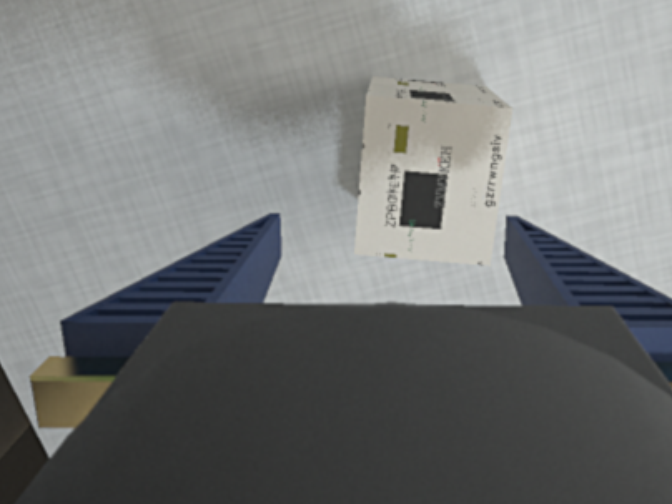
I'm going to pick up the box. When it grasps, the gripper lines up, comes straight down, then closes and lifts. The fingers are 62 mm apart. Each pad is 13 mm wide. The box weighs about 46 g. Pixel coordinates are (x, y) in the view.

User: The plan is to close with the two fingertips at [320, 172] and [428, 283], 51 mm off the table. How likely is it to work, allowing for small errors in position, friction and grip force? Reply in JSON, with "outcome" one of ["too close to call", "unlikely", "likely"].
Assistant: {"outcome": "unlikely"}
